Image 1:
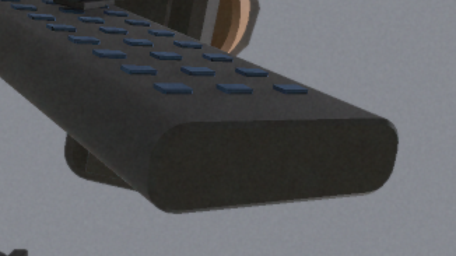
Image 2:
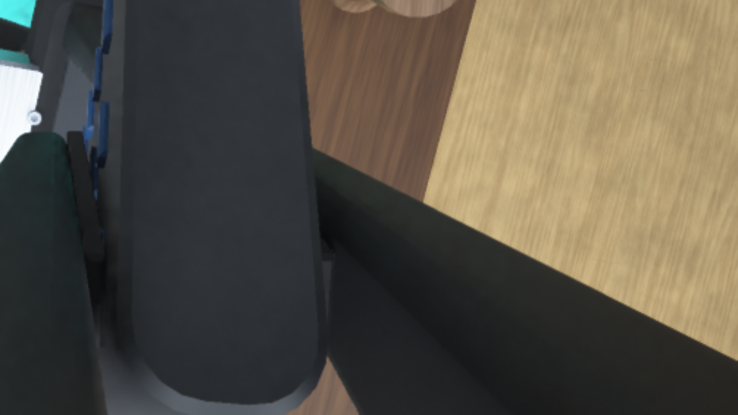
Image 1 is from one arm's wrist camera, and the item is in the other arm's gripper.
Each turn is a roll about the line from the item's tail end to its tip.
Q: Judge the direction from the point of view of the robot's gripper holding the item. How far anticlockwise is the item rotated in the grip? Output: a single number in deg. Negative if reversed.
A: -5
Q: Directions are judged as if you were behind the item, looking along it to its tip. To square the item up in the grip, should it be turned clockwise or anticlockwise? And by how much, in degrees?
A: Anticlockwise, 5°
